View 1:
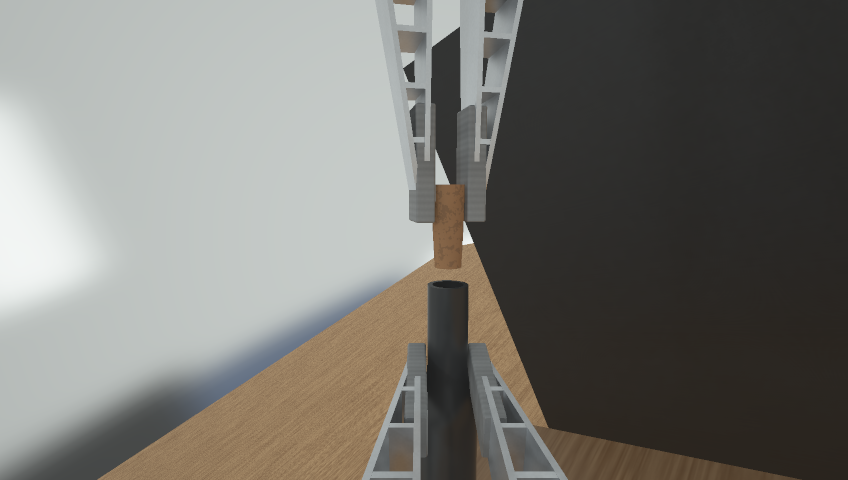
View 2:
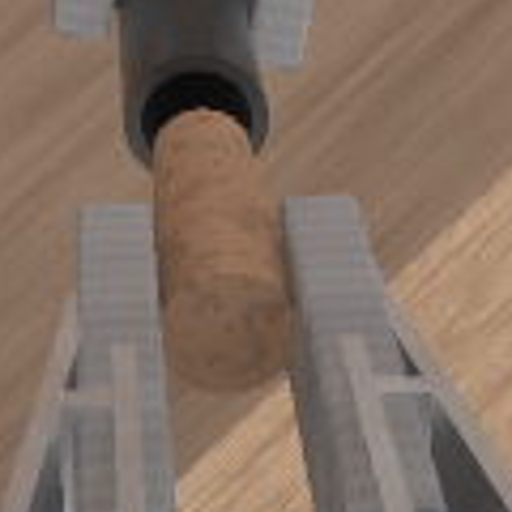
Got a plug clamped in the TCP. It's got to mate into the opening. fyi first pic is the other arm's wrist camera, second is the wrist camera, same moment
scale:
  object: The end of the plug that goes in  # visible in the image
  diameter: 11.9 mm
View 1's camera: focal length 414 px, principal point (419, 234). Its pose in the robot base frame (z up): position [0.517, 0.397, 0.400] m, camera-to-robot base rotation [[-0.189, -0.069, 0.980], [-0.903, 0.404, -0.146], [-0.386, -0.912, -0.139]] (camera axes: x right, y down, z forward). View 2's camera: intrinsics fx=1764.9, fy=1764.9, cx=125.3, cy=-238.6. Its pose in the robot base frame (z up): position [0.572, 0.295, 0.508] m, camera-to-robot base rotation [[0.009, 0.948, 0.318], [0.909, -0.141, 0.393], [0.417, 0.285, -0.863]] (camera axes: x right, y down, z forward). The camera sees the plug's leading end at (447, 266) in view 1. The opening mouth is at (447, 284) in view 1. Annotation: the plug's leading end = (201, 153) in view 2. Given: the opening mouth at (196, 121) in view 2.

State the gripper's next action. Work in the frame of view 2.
It's lined up and straight, so guide it straight in.
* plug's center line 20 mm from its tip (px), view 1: (448, 215)
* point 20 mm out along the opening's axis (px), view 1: (448, 233)
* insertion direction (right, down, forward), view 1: [0.00, 1.00, 0.10]
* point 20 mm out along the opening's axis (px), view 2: (210, 219)
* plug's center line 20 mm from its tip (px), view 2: (217, 260)
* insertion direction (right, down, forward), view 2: [-0.03, -0.29, 0.96]
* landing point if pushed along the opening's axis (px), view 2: (196, 121)
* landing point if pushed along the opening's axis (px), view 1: (447, 284)
